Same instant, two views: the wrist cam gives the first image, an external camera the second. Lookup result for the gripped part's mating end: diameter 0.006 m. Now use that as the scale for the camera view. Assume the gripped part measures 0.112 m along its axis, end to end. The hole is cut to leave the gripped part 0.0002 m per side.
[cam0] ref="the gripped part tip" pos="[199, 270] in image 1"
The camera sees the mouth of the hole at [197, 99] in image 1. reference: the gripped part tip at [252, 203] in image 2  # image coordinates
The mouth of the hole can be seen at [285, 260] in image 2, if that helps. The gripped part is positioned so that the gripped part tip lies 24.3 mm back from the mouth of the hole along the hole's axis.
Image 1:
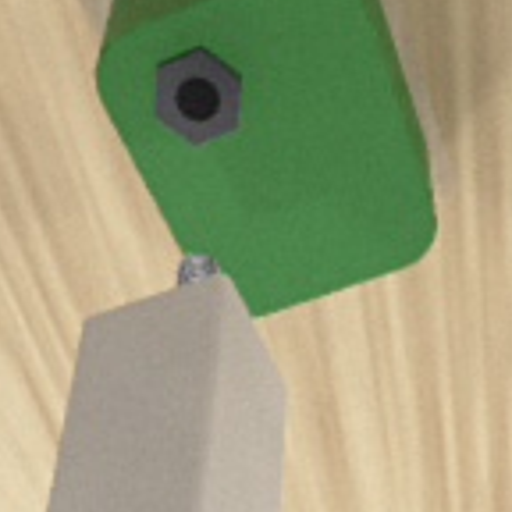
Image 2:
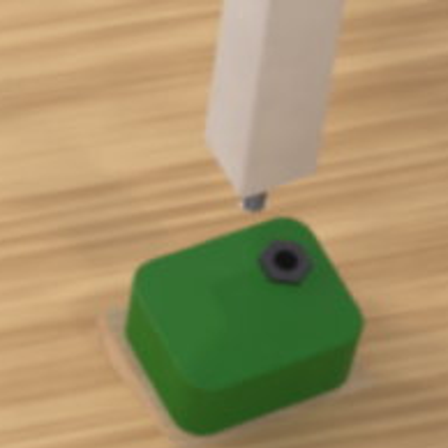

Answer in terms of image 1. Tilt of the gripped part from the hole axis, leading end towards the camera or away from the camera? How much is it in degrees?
2 degrees towards
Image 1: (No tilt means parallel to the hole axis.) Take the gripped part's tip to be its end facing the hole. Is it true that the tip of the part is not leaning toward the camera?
No
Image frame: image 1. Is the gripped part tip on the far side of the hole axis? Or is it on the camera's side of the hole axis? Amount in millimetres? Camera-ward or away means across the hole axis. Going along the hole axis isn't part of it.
11.1 mm to the far side
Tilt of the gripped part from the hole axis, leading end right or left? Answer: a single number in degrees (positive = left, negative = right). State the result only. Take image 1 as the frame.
-1
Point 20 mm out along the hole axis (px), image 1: [189, 173]
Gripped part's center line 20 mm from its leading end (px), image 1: [186, 366]
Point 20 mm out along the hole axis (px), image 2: [297, 211]
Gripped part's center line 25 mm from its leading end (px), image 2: [263, 135]
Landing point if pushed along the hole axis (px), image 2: [239, 262]
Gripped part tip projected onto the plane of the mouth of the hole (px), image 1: [208, 176]
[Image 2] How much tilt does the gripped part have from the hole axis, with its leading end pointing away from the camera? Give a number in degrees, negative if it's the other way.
-1
